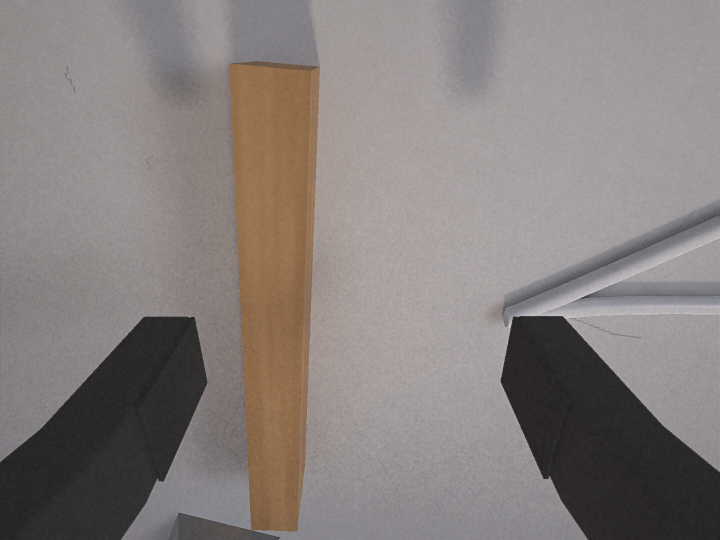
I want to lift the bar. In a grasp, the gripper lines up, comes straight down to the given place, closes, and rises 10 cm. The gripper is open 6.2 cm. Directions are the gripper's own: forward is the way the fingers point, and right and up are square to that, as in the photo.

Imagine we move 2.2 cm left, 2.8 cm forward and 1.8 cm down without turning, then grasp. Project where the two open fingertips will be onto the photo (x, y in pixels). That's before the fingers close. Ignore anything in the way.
(162, 343) and (385, 342)

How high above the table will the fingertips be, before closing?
2.3 cm

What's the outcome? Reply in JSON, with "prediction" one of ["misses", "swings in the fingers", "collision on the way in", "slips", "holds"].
{"prediction": "holds"}
